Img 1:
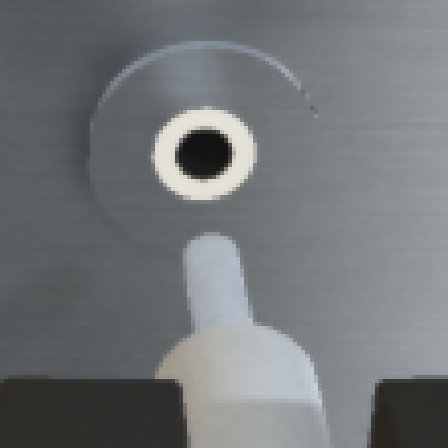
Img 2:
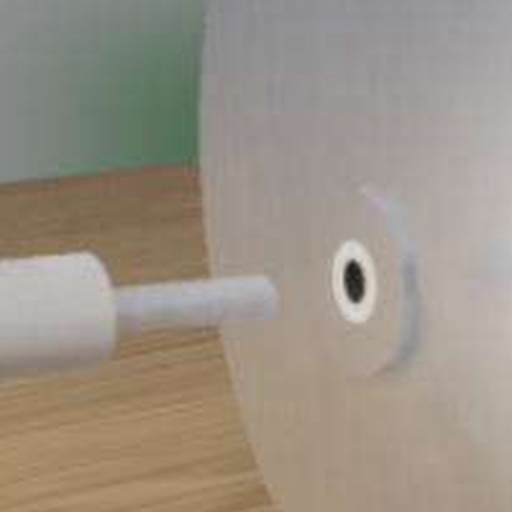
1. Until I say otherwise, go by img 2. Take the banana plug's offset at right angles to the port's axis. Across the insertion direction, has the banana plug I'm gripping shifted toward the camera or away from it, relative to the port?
It has shifted toward the camera.
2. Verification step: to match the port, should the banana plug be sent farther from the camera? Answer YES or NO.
YES
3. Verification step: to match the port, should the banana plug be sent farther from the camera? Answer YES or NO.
YES
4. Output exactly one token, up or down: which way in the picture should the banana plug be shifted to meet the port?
up
